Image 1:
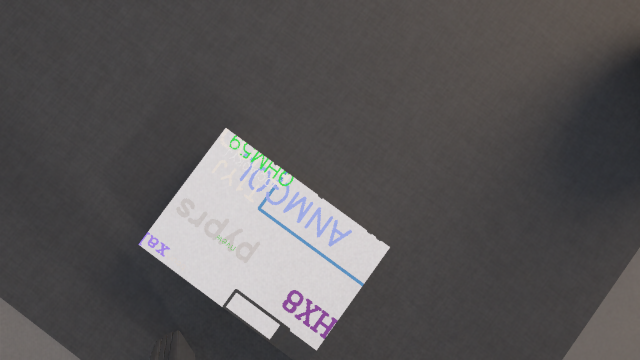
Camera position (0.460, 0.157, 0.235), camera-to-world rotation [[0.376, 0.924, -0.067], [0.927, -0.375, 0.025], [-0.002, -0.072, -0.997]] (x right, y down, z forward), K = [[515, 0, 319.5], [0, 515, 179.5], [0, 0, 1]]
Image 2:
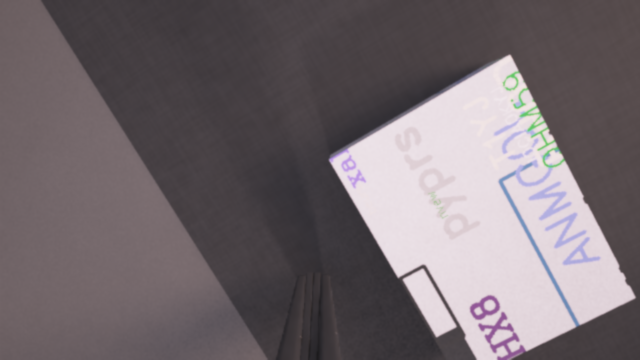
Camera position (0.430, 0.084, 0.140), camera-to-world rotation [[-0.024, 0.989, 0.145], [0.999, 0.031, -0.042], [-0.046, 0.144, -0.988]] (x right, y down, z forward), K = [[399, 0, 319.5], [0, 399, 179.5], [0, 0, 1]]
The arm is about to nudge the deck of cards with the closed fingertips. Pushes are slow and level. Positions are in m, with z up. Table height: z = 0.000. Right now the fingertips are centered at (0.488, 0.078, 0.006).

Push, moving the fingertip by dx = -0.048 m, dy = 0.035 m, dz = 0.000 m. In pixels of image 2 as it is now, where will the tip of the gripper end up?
(423, 155)

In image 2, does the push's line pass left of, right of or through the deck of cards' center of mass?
Left of it

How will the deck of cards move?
It slides, and turns clockwise by about 35° (seen from above).

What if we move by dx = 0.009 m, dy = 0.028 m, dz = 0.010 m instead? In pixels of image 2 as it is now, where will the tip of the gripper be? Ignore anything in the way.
(398, 329)
